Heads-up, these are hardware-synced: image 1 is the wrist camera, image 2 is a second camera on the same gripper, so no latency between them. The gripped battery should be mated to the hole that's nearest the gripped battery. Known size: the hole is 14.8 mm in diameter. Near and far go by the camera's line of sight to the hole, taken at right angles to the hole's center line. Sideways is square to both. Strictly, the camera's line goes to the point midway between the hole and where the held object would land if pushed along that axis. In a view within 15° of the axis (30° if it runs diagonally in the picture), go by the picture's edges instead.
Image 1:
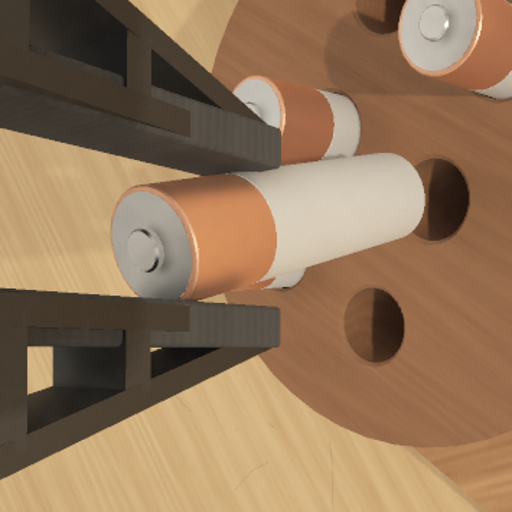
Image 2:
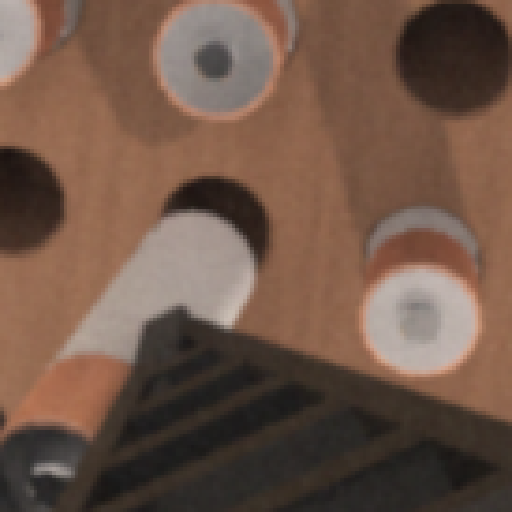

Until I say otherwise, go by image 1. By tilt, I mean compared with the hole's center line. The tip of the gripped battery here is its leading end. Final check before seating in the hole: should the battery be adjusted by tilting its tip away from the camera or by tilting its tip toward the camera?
It should be adjusted by tilting its tip 3° toward the camera.
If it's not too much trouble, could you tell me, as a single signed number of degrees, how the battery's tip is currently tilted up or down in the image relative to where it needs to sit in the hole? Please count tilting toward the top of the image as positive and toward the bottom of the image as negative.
+9°
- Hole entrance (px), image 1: [431, 199]
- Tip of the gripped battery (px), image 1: [388, 196]
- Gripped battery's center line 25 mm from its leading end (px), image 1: [292, 217]
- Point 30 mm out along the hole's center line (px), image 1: [322, 191]
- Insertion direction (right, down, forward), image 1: [0.55, -0.12, 0.83]
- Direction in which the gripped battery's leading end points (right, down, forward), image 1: [0.51, -0.28, 0.81]
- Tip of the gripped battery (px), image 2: [198, 264]
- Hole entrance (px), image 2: [213, 231]
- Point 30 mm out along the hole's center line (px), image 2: [177, 315]
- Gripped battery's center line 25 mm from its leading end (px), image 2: [136, 360]
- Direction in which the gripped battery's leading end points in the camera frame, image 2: [0.32, -0.45, 0.83]
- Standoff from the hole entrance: 13.1 mm
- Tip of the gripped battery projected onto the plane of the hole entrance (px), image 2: [212, 231]
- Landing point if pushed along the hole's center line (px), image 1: [431, 199]
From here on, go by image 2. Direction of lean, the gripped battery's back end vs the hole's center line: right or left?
Left
